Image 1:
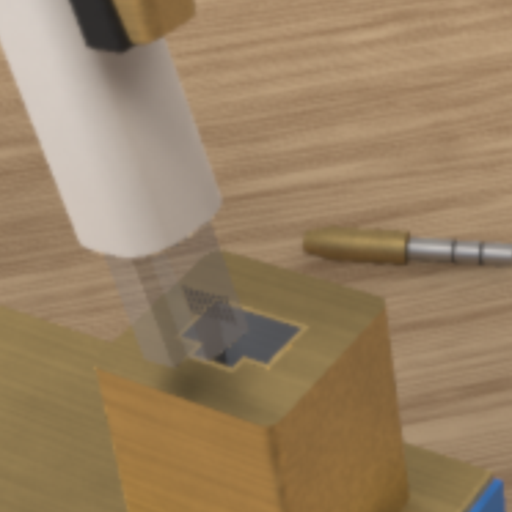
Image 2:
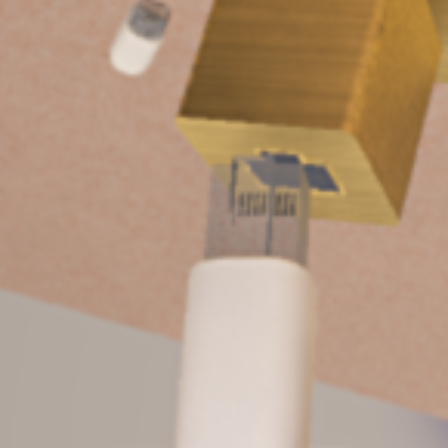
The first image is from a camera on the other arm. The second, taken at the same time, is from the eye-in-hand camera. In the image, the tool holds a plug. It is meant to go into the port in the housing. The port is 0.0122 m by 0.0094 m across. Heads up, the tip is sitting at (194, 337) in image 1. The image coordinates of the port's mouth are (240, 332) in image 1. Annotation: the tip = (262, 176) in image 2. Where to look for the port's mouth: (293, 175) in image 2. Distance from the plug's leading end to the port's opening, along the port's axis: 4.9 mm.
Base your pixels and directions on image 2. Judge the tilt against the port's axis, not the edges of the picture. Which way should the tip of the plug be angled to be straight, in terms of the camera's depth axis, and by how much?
Toward the camera, 6°
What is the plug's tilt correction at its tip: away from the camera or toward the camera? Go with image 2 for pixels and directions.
The tip needs 6° toward the camera.
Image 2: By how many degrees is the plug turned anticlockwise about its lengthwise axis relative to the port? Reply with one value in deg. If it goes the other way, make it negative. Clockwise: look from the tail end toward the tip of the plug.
-9
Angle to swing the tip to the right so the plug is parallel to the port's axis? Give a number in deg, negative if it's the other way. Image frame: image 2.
10
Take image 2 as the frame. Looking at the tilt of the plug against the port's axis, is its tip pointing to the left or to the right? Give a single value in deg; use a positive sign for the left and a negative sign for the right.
10
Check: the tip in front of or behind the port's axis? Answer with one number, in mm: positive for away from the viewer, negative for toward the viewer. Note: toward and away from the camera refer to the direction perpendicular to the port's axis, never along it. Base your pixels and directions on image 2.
-7
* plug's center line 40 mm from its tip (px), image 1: (74, 19)
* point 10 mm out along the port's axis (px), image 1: (228, 262)
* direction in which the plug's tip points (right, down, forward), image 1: [0.29, 0.88, 0.39]
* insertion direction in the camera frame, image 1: [0.12, 0.85, 0.50]
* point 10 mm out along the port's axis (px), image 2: (275, 239)
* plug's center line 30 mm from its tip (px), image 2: (247, 391)
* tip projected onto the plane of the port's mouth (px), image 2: (272, 143)
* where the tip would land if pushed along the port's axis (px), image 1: (201, 372)
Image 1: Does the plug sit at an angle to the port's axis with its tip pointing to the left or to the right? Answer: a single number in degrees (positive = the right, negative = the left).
9
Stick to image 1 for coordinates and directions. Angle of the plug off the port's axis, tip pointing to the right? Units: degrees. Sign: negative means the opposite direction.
9
